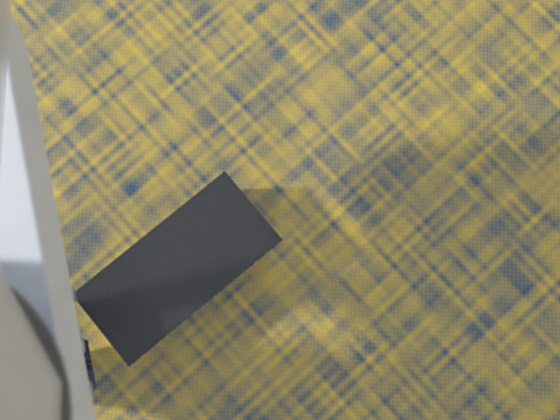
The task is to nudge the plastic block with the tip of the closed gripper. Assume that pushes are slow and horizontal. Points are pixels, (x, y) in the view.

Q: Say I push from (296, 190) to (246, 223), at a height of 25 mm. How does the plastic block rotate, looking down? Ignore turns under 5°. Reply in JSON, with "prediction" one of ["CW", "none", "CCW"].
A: {"prediction": "none"}
